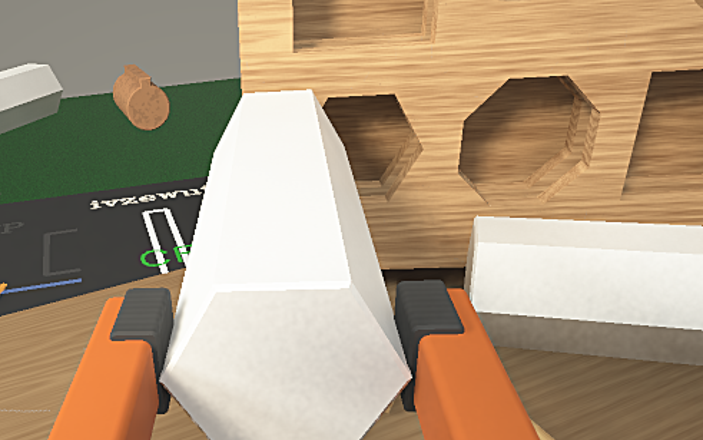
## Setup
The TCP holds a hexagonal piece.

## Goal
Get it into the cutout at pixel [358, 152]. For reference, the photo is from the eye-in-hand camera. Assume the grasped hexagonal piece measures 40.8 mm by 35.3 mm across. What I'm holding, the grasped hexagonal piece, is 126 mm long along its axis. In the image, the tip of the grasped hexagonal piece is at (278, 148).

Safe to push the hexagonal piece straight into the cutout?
Not yet. Move the hexagonal piece 25 mm right and 10 mm away from the camera. Then guide it straight in.

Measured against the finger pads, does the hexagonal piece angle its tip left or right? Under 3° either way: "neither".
neither

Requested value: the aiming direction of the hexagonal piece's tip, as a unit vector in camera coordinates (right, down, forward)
[0.07, -0.52, 0.85]

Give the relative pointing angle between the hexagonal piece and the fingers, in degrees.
0°

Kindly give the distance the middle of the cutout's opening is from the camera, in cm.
23.6 cm

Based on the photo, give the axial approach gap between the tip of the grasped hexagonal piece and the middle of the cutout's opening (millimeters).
8 mm

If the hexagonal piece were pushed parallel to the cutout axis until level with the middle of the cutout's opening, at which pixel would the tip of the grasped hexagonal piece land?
(278, 141)

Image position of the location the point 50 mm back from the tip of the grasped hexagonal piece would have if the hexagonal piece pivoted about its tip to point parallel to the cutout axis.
(279, 206)

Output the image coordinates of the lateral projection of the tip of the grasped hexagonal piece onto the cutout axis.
(361, 159)

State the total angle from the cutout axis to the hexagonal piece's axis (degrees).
0°

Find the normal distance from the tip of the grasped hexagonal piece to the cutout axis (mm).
26 mm
